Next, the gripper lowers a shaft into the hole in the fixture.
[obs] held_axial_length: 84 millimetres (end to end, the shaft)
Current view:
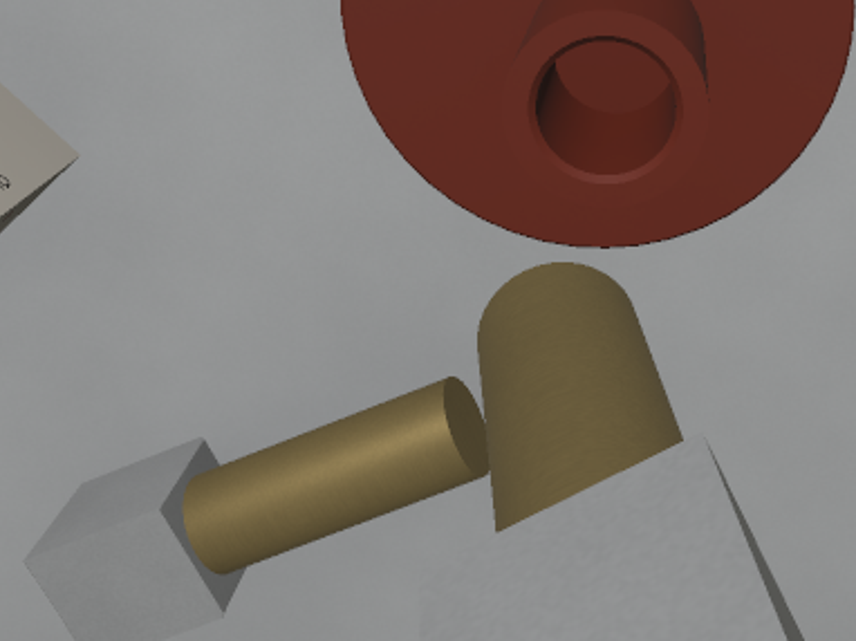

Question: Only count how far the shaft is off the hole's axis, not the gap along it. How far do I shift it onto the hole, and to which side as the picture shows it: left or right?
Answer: 0.8 mm to the right
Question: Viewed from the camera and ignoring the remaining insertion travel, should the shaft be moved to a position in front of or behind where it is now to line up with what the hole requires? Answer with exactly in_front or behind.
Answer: in_front
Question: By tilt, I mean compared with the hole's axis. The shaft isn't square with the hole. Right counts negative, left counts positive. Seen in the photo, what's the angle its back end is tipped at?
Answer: -10°
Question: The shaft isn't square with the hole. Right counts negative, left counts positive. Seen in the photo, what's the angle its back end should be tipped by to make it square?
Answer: 10°
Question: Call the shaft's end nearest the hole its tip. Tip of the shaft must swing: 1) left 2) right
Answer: 2
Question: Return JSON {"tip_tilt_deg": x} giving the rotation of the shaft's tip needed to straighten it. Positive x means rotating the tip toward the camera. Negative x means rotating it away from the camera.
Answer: {"tip_tilt_deg": 3}
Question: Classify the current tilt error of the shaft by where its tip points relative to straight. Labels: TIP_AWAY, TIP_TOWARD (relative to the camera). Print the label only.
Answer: TIP_AWAY
